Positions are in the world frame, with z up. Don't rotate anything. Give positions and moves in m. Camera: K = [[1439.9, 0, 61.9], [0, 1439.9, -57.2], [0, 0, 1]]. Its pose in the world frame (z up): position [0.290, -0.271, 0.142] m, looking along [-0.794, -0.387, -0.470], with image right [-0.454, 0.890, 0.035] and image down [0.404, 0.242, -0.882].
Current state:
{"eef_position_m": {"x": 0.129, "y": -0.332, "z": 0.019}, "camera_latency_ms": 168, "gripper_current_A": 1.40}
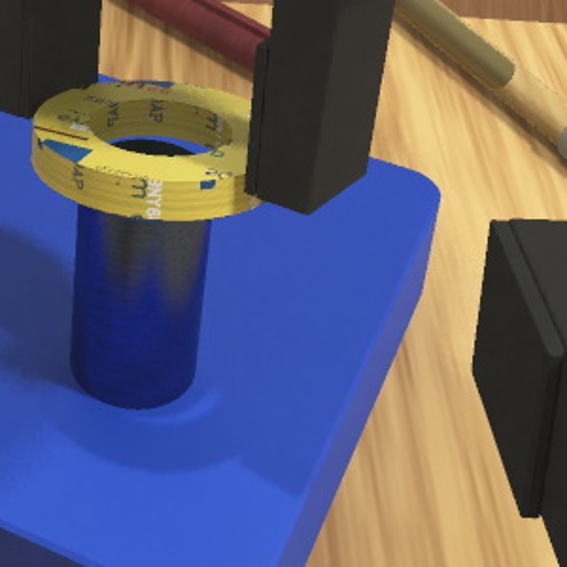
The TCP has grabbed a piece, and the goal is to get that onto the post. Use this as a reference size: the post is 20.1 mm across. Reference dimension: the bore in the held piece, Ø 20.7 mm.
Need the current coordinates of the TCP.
{"x": 0.129, "y": -0.332, "z": 0.019}
